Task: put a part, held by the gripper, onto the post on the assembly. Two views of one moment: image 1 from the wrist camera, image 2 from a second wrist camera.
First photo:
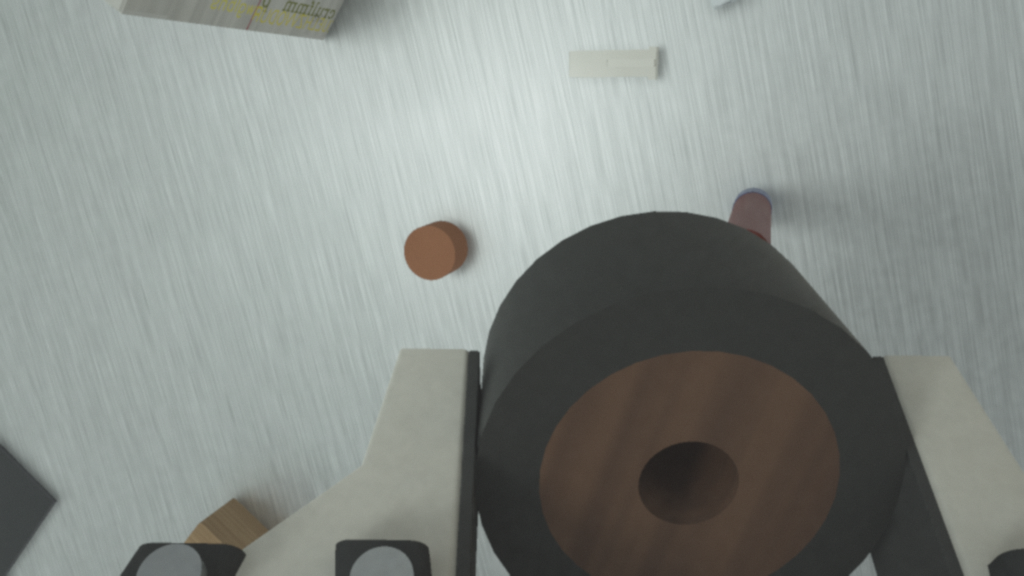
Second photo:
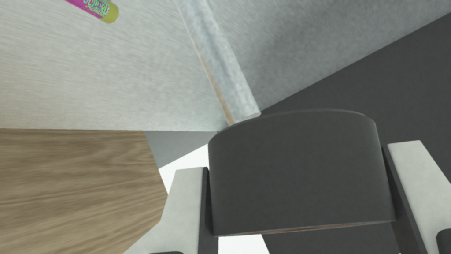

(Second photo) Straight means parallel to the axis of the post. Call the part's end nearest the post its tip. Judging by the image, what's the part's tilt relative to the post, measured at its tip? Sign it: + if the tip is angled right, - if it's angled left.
17°
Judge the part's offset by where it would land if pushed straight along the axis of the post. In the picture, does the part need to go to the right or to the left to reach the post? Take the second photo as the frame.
It needs to go to the left.
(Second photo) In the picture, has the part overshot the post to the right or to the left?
It has overshot to the right.
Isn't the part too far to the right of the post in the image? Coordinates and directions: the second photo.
Yes
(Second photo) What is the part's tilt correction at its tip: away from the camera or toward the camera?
The tip needs 10° toward the camera.
